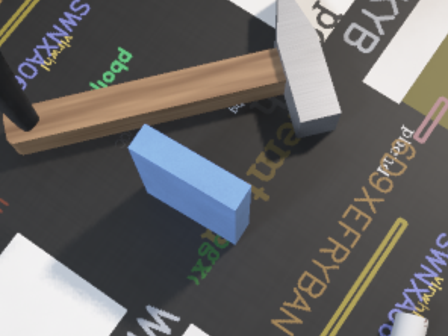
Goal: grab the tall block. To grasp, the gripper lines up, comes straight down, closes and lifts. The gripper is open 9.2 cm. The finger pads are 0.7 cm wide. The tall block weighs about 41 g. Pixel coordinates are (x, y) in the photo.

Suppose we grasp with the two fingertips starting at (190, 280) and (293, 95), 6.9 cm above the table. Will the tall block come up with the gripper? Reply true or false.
false
